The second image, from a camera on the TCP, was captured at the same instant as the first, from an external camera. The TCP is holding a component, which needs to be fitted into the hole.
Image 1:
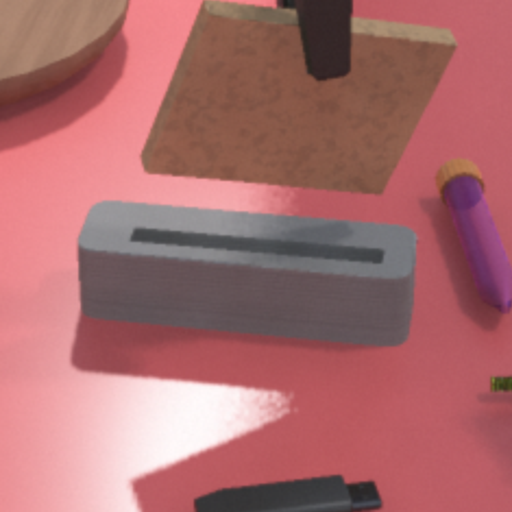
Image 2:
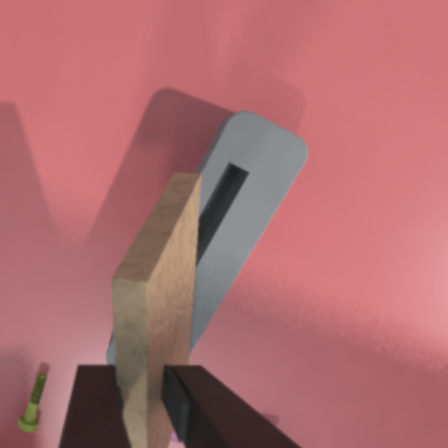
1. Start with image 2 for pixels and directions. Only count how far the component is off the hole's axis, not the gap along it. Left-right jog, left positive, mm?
-0.6 mm
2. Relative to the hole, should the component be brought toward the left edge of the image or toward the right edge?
It should be brought toward the right edge.
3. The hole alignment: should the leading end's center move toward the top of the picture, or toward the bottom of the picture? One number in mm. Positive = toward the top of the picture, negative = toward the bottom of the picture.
1.4
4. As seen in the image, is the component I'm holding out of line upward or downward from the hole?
downward
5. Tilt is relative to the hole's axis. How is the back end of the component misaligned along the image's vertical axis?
Tilted down
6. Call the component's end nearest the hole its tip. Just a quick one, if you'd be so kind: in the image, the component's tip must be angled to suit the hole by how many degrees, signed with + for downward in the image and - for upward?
+16°
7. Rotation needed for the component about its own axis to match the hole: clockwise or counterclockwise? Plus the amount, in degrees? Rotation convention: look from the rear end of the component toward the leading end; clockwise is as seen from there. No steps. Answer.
Clockwise, 25°
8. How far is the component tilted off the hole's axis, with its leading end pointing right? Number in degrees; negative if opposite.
12
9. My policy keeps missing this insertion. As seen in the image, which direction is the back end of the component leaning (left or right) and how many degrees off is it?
Left, 12 degrees
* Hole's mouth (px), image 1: (256, 245)
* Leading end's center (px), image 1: (262, 176)
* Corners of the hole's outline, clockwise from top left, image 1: (134, 227), (384, 249), (382, 263), (129, 241)
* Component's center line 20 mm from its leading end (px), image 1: (291, 113)
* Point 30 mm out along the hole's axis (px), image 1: (256, 140)
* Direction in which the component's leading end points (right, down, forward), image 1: [-0.30, 0.73, 0.62]
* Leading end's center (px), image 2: (182, 292)
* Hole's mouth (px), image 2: (182, 269)
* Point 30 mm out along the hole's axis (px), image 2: (186, 298)
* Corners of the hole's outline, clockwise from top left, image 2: (229, 161), (249, 172), (143, 361), (125, 352)
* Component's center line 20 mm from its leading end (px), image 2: (164, 337)
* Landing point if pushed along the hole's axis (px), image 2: (180, 274)
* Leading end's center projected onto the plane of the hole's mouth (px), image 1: (262, 245)
